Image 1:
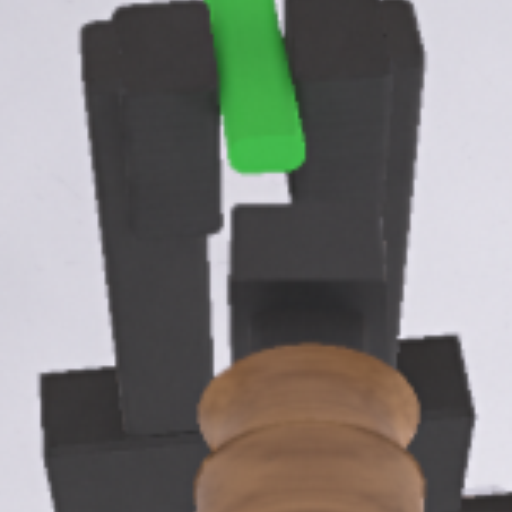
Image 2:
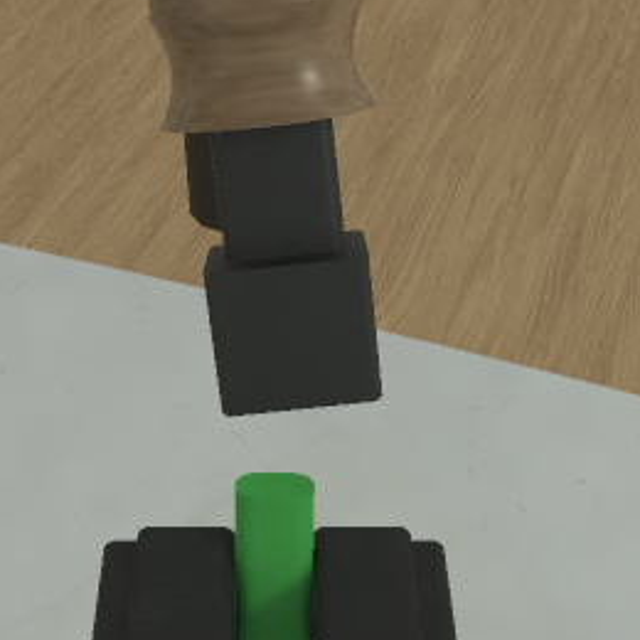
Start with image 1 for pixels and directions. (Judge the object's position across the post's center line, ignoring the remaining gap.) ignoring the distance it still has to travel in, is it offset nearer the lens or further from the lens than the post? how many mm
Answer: further from the lens, 2.9 mm

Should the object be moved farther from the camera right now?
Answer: No

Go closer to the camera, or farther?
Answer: Closer.

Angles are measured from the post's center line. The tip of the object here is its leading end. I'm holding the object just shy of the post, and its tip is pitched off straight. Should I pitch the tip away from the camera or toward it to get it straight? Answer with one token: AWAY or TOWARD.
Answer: TOWARD

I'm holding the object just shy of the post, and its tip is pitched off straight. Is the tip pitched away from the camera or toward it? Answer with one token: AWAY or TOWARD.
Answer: AWAY

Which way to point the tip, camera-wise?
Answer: Toward the camera.

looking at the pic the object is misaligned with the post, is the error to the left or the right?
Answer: to the right

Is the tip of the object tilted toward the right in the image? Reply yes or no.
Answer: yes
